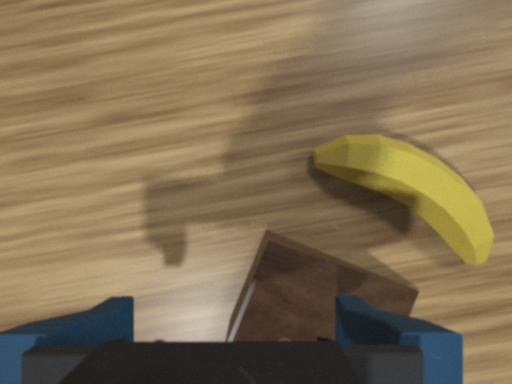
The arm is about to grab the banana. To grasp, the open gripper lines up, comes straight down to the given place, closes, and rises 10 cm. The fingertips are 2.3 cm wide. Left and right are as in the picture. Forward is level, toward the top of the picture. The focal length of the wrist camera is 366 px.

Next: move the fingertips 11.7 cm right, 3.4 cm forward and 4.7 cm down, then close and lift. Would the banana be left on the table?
No
